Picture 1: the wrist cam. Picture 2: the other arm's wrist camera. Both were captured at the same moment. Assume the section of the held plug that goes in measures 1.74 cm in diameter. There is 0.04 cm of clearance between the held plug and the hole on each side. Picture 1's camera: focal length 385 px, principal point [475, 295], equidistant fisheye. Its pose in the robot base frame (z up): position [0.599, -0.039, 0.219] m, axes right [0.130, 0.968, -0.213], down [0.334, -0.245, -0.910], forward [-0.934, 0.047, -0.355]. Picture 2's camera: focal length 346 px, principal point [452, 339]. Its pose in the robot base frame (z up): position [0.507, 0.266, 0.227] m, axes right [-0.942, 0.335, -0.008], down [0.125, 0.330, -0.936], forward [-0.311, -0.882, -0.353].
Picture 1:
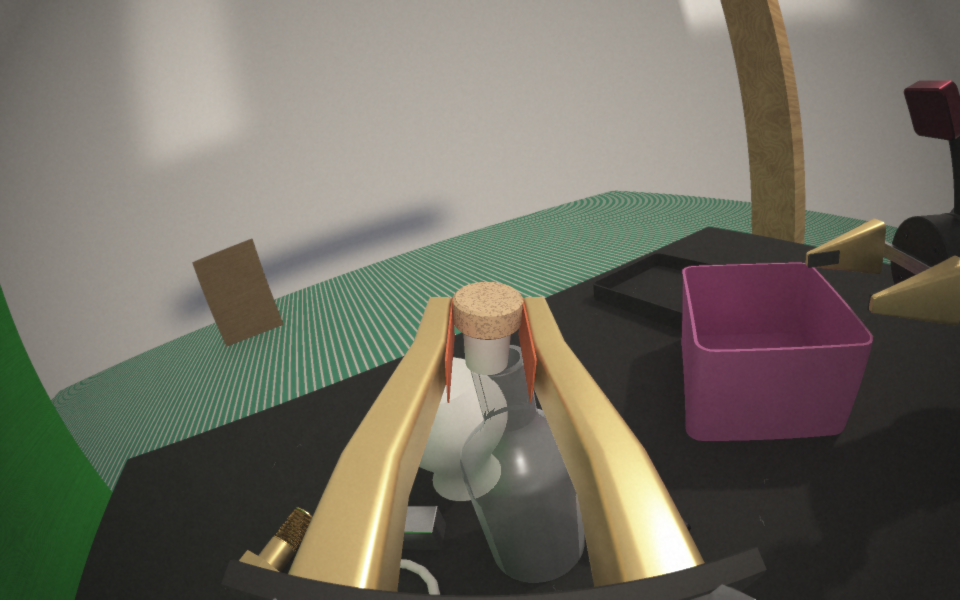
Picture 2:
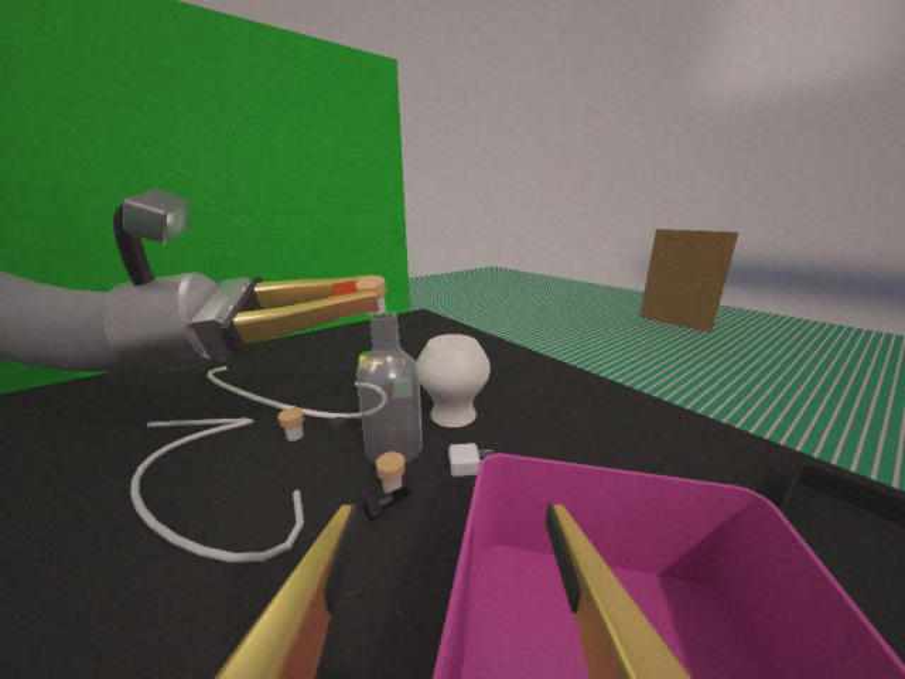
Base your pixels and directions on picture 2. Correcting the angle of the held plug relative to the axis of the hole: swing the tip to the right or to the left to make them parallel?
left
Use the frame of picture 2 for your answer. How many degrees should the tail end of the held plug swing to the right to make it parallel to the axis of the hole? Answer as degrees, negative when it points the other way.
7
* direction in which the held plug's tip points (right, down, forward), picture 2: [0.08, 0.83, 0.56]
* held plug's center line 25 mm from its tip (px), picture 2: [370, 284]
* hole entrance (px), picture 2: [383, 315]
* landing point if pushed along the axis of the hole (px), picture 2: [377, 314]
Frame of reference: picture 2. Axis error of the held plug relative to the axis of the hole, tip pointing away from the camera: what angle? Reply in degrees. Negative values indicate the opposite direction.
12
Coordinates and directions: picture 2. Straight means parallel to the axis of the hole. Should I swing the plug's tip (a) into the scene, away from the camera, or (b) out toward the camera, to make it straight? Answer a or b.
b
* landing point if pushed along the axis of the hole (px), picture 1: [488, 368]
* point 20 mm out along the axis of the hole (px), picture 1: [487, 314]
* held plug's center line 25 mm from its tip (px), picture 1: [487, 304]
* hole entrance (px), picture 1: [497, 359]
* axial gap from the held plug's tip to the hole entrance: 3.2 mm
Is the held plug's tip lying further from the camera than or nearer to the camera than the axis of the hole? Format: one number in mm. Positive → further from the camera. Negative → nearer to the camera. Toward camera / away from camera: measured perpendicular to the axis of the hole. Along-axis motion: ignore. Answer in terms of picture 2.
4.1
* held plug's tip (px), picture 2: [376, 310]
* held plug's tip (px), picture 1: [486, 361]
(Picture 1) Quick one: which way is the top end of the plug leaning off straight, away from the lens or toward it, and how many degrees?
Toward the lens, 8°
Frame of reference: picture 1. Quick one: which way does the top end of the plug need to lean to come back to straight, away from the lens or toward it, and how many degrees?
Away from the lens, 8°
